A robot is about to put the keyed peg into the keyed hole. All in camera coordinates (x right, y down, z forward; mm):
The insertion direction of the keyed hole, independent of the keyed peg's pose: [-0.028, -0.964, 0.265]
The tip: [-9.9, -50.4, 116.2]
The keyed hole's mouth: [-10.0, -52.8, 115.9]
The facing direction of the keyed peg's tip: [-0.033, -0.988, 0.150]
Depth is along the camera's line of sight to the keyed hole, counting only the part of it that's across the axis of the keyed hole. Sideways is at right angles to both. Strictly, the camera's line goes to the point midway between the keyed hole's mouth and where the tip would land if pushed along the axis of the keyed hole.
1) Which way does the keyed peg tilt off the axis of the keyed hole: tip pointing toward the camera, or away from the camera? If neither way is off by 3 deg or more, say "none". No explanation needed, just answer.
Toward
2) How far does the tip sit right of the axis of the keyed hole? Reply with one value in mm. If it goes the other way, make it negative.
0.1
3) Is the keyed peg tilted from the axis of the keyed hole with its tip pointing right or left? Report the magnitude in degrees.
1 deg left
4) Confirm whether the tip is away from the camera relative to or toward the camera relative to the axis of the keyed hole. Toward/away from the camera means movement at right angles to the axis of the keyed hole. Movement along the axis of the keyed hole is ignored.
Away
